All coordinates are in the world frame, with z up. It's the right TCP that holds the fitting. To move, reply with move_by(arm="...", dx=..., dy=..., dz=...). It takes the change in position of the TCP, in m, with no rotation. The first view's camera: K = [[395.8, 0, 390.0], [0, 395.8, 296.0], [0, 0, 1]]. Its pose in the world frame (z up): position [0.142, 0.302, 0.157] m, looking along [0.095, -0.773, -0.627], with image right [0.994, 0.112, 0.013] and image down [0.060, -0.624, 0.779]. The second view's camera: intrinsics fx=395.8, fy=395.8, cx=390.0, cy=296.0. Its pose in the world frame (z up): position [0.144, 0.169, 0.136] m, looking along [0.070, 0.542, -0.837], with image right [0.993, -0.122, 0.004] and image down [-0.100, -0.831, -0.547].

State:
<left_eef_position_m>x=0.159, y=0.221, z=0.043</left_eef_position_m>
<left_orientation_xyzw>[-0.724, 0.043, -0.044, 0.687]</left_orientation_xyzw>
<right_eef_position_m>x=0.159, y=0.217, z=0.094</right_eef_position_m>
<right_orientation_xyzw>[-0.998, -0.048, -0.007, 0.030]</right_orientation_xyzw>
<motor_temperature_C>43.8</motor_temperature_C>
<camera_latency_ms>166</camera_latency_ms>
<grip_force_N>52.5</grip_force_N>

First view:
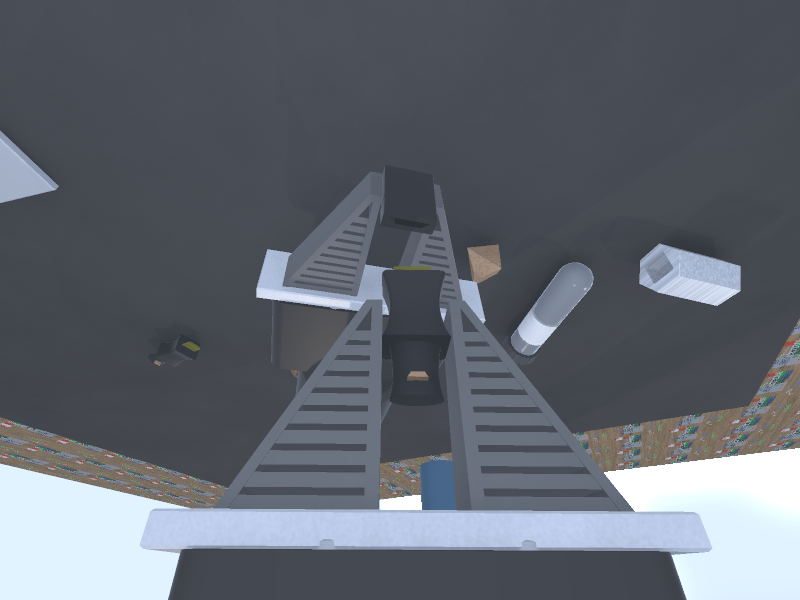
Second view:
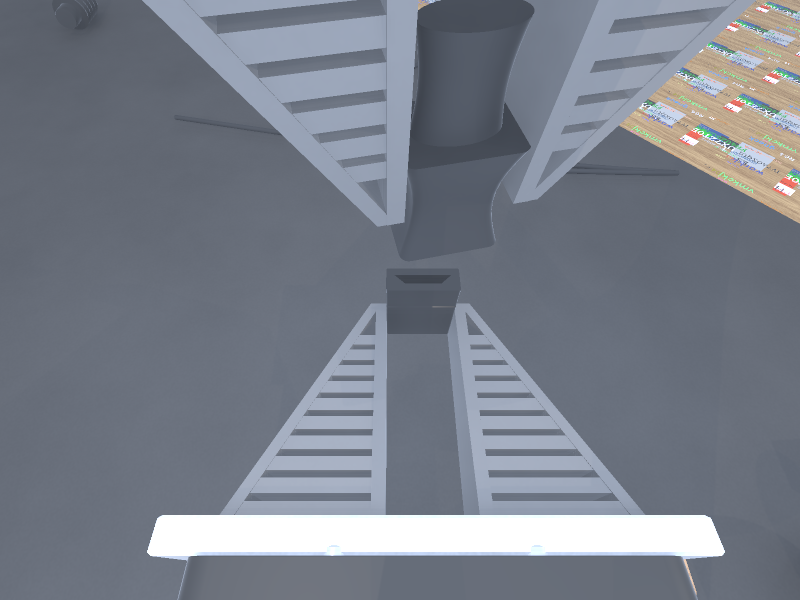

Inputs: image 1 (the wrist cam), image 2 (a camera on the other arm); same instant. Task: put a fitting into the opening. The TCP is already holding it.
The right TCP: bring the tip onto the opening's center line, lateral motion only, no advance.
move_by(arm="right", dx=-0.001, dy=0.003, dz=0.000)
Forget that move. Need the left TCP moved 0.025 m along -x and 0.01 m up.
move_by(arm="left", dx=-0.025, dy=0.000, dz=0.010)
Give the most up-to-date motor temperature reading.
43.8 C
